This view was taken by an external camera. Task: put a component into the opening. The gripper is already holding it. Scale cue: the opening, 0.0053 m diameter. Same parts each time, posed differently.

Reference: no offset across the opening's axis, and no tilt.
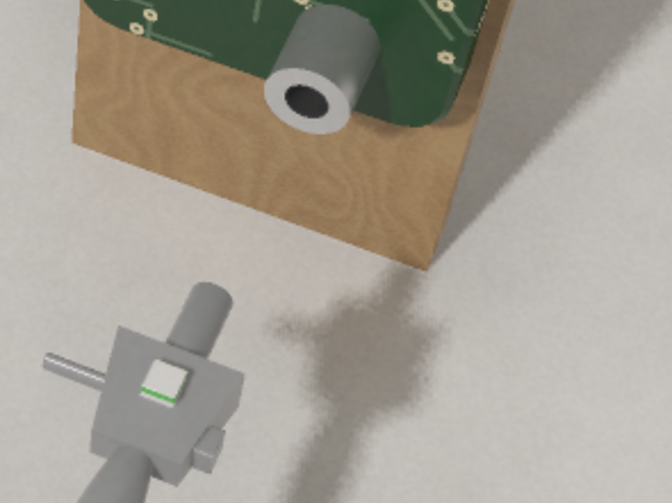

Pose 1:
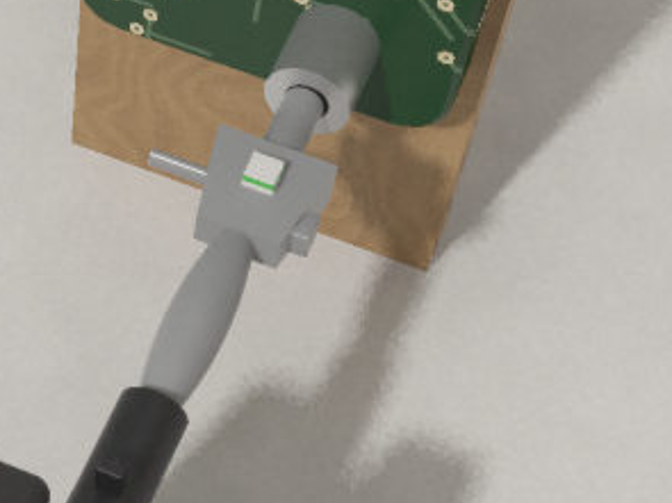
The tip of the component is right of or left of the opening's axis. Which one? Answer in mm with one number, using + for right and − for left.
-0.2
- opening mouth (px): (306, 101)

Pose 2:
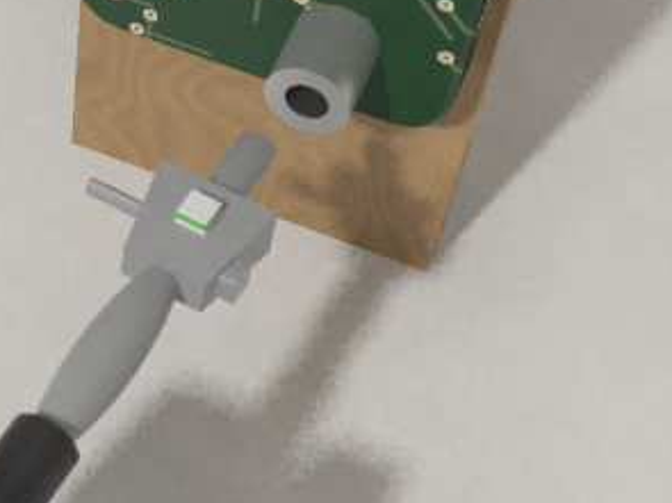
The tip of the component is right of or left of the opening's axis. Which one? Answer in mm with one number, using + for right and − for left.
-2.6
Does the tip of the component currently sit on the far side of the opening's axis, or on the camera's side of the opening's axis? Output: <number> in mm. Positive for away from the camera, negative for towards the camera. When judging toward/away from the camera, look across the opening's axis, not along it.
-2.8
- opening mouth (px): (306, 101)

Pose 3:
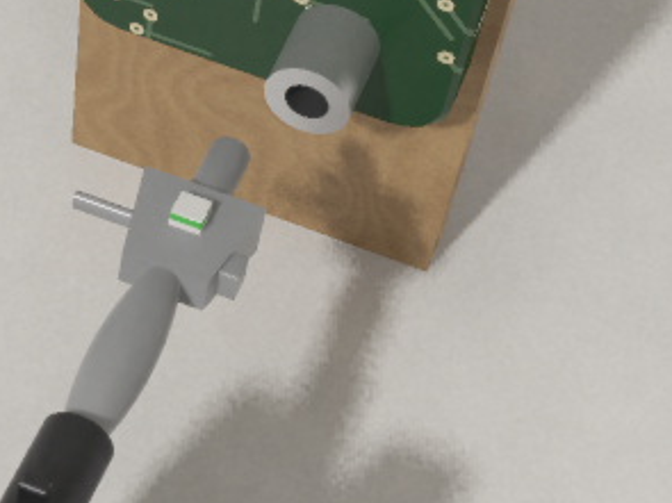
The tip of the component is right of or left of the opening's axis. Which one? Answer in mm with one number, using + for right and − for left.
-5.0
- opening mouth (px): (306, 101)

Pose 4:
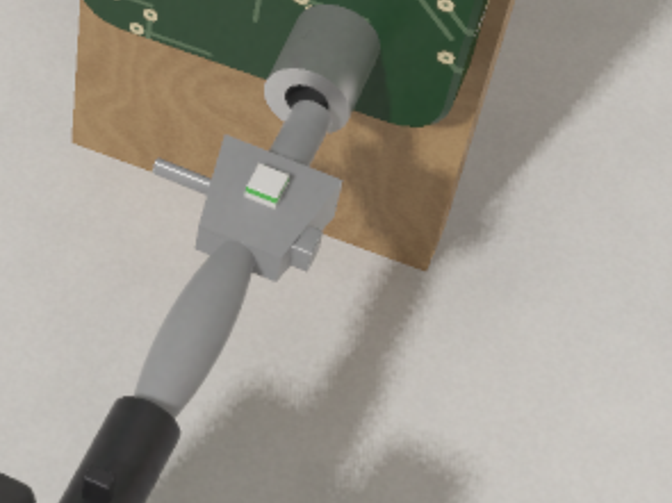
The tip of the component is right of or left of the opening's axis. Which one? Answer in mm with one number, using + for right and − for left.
1.2
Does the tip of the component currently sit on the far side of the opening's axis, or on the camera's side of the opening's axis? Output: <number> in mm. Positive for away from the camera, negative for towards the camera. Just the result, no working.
-0.4
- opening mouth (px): (306, 101)
